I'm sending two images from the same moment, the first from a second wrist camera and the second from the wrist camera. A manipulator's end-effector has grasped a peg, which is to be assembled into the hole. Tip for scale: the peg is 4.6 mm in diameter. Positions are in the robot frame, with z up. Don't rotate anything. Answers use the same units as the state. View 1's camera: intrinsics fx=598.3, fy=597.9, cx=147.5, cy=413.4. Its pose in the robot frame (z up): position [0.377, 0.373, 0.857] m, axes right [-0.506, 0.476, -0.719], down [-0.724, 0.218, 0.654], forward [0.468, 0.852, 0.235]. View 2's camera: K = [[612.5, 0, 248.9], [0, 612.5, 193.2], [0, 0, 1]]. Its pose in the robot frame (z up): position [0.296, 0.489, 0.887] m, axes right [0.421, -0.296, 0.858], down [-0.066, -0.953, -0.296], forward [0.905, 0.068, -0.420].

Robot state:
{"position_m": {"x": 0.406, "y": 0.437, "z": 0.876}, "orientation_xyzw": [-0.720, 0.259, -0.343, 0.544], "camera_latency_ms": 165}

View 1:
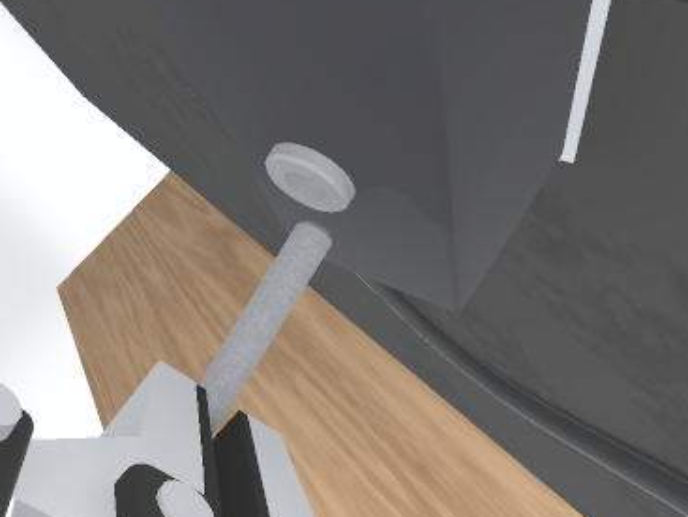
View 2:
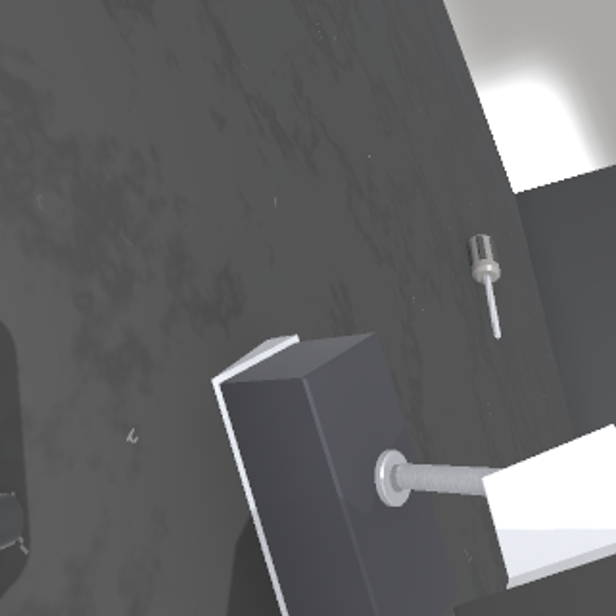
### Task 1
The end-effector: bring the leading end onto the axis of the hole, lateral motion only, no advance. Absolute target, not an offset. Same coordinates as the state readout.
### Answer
{"x": 0.409, "y": 0.435, "z": 0.877}
